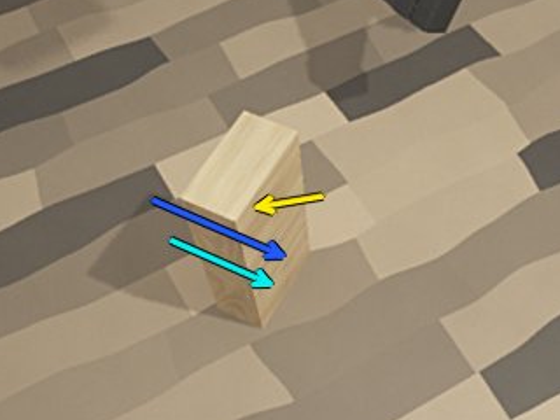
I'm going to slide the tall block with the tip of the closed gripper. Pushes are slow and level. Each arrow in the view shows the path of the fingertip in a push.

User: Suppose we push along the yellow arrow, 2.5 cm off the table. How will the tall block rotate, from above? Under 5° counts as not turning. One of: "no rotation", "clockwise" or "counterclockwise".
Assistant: counterclockwise
